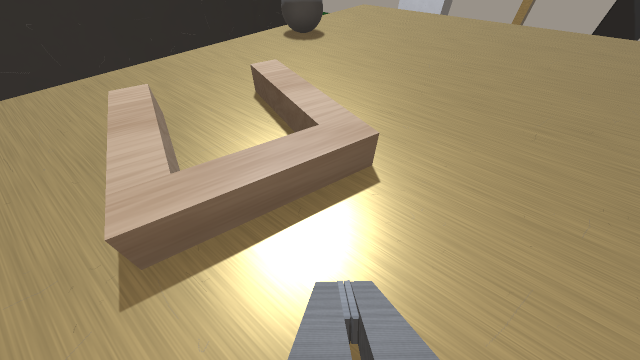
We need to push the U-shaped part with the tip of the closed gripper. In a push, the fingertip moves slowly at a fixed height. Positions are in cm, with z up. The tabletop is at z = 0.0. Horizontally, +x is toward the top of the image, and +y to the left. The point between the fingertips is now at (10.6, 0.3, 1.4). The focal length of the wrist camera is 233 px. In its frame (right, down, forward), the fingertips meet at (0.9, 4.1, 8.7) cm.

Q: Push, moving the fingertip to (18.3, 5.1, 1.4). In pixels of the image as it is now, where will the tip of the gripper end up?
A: (255, 157)

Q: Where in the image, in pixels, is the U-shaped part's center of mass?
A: (239, 135)

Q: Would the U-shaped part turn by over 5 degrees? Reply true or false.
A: false
